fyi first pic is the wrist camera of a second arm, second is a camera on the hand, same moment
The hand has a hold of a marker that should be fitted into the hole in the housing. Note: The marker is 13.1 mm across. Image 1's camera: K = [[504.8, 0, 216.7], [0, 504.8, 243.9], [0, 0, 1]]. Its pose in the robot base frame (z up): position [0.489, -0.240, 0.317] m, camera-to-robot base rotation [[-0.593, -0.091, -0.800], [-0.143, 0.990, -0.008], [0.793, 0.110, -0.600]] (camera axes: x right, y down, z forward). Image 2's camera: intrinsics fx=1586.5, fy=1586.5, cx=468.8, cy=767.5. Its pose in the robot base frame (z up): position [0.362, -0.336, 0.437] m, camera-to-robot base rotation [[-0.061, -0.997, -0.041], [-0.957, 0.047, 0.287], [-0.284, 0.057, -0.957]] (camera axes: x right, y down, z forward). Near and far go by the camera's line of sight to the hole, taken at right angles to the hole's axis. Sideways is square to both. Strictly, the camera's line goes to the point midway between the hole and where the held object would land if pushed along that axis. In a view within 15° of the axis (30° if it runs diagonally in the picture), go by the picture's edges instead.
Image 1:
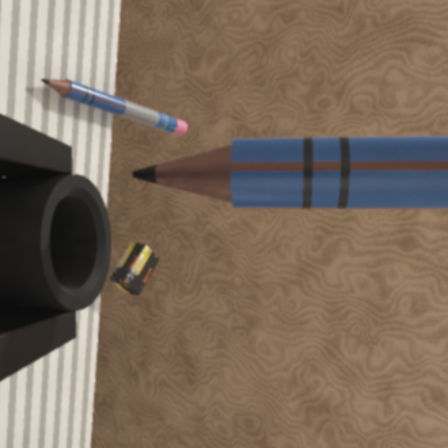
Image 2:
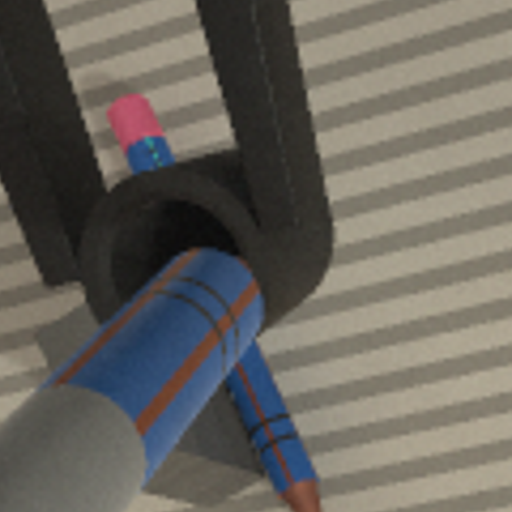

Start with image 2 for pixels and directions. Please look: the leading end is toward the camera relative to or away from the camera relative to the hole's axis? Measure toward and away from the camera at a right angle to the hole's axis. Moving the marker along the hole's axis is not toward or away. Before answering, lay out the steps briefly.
Image 2: leading end at [245, 263], hole at [174, 272]
Image 1: leading end at [133, 174], hole at [80, 242]
Let g be the gap along the axis, d the offset away from image 2's camera, and s the offset downward in image 2
s ≈ 3.2 mm
In image 2 it looks -8.7 mm out along the axis: 0.3 g + 0.95 d - 0.02 s = -8.7
In image 1 it looks 10.0 mm out along the axis: 0.87 g + 0.12 d + 0.48 s = 10.0
Solving: g = 11.5 mm, d = -12.7 mm
So: toward
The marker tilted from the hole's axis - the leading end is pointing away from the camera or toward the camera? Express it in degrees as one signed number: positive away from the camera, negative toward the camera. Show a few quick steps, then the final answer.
If it were straight, the marker would be seen about 15° from end-on
It's seen about 19° from end-on
Its tail end leans 19 - 15 = 4° away from the camera, so its leading end points toward the camera
So: -4
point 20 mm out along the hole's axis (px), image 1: [175, 241]
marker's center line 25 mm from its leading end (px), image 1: [262, 173]
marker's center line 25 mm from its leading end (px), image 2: [198, 316]
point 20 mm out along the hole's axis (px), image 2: [132, 293]
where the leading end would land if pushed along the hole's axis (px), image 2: [264, 252]
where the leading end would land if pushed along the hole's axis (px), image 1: [80, 176]
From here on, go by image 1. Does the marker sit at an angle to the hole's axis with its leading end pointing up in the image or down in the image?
up
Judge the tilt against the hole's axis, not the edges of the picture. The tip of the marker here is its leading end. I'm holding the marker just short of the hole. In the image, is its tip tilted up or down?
Up
